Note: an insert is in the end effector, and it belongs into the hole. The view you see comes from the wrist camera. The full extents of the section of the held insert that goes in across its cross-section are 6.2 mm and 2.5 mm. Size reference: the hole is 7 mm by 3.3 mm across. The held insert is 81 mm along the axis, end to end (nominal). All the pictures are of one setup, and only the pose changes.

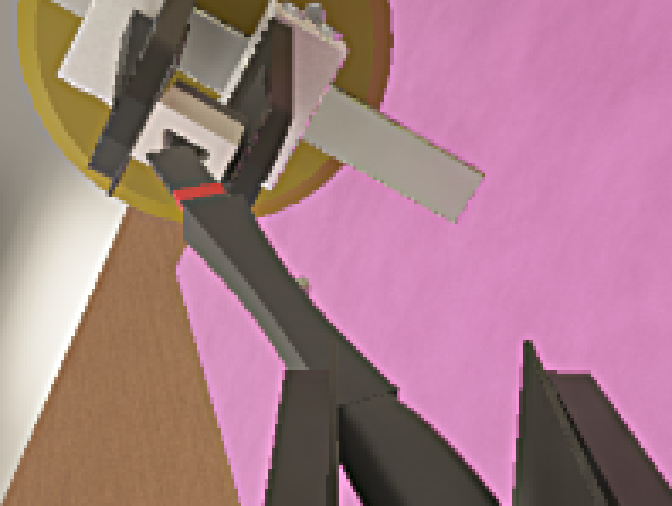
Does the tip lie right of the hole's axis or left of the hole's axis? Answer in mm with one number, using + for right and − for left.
-1.1
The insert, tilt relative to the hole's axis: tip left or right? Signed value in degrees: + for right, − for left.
-27

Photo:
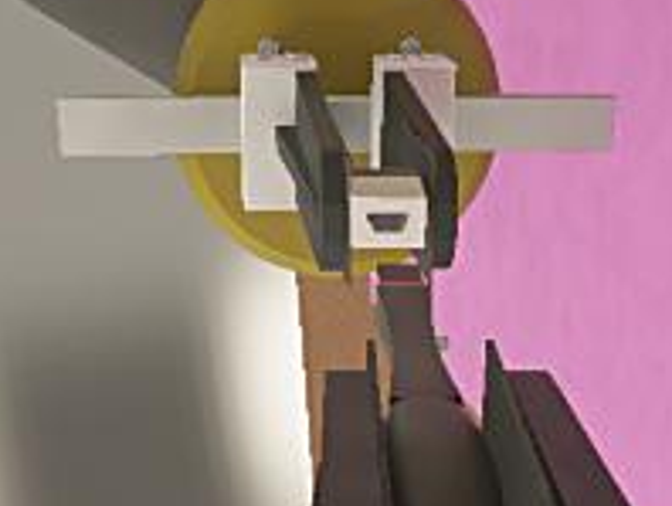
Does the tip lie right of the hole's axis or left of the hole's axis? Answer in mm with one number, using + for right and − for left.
0.0
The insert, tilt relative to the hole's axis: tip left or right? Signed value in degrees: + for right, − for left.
0

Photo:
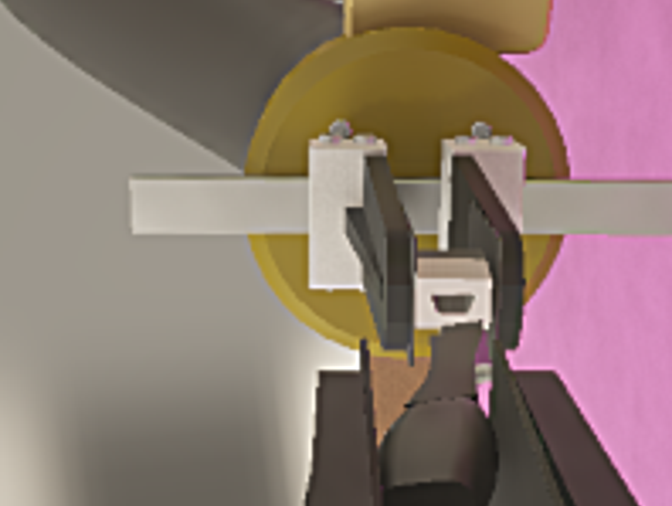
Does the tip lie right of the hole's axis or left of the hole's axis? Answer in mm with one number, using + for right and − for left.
0.7
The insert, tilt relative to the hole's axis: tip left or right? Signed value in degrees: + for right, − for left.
5
